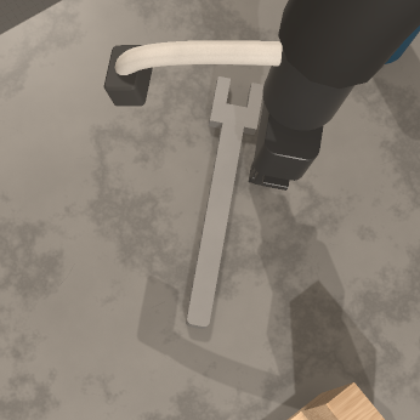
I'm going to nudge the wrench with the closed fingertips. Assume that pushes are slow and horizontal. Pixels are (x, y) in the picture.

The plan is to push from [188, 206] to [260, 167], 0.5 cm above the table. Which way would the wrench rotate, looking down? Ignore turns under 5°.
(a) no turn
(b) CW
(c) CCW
a
